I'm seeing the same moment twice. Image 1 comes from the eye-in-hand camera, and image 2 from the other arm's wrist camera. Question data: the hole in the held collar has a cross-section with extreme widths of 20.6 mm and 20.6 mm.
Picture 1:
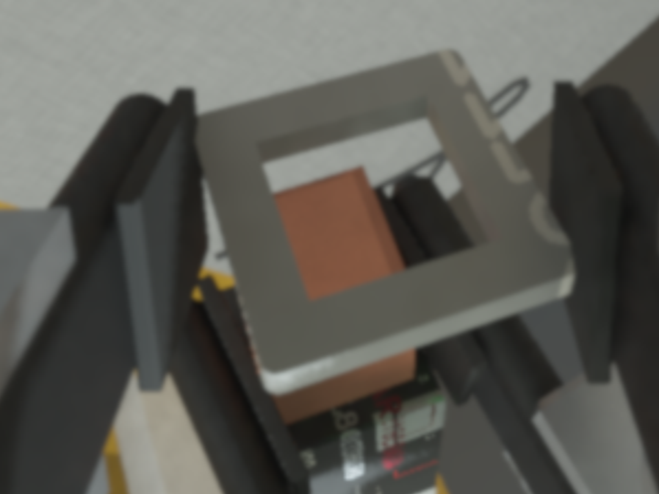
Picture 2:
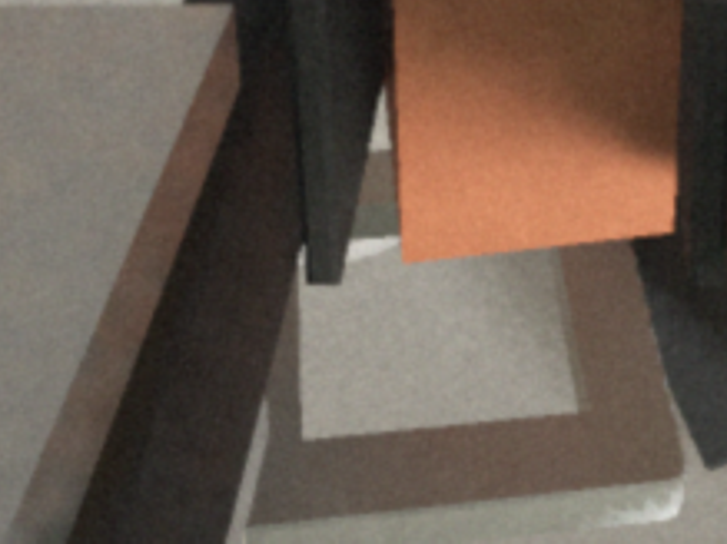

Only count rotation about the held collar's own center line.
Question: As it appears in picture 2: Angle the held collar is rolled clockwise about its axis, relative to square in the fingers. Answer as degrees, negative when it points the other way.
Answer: 20
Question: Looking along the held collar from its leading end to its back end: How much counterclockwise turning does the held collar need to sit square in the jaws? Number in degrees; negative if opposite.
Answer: 20
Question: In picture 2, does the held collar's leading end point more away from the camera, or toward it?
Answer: toward
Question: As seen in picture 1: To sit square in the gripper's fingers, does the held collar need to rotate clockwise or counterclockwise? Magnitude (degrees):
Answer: clockwise, 20 deg
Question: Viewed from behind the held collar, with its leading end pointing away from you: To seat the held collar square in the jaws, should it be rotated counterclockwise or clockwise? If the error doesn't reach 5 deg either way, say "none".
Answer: clockwise
